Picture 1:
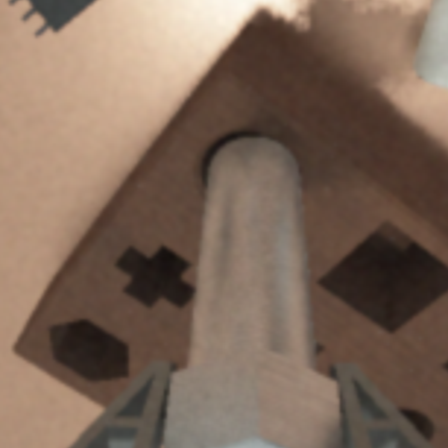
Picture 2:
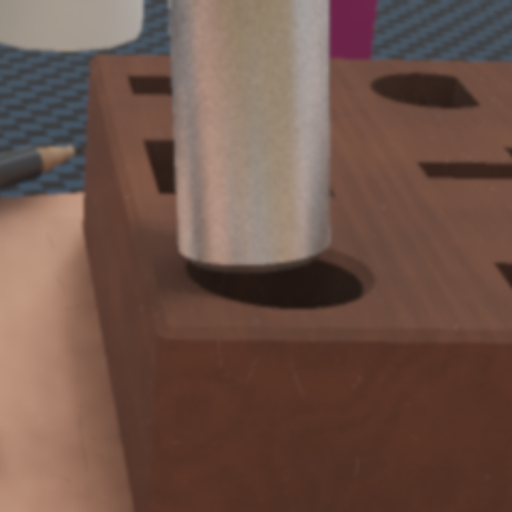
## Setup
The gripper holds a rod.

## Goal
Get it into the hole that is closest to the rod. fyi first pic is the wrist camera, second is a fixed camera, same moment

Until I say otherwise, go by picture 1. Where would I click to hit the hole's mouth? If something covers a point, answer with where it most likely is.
(247, 178)
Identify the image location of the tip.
(254, 173)
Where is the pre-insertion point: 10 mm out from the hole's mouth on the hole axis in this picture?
(242, 195)
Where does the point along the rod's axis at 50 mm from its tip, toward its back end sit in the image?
(253, 273)
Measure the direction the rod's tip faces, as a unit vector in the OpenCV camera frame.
[0.02, -0.58, 0.82]
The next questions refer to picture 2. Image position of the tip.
(254, 255)
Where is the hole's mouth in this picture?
(280, 272)
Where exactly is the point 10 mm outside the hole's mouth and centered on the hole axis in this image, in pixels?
(285, 223)
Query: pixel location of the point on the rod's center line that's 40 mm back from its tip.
(249, 43)
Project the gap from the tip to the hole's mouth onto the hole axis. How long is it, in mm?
3.7 mm
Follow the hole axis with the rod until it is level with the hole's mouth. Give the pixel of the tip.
(252, 273)
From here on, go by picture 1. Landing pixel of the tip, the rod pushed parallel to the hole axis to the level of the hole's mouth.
(255, 167)
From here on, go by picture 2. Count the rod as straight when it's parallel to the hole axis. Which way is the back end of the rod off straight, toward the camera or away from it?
Away from the camera, by 6°.
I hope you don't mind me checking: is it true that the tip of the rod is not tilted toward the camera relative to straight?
No
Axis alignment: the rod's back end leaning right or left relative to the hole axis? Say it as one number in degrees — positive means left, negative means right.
7
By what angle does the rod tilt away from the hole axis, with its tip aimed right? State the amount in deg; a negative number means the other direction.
7
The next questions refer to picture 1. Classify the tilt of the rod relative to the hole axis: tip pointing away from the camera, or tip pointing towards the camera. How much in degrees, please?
Away, 3°
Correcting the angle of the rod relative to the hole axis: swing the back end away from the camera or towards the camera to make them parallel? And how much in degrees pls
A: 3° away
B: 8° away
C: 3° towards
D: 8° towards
A
